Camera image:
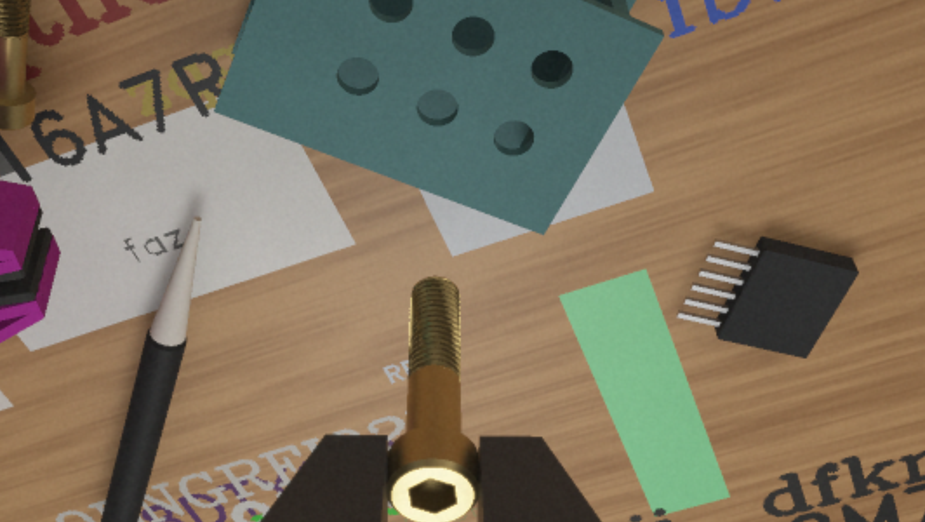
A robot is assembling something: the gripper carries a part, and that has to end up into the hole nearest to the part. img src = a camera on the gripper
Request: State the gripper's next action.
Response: It's lined up and straight, so slide it straight in.
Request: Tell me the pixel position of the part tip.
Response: (435, 294)
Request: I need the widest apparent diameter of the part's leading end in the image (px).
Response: 48
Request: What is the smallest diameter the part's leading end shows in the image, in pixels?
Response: 38
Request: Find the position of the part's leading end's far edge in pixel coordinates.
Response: (435, 313)
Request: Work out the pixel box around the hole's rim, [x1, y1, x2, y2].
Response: [416, 89, 458, 126]
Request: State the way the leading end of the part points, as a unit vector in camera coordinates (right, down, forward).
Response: [-0.02, -0.62, 0.79]
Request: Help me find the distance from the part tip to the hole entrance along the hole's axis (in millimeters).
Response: 44.9
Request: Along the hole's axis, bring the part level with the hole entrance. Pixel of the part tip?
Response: (437, 108)
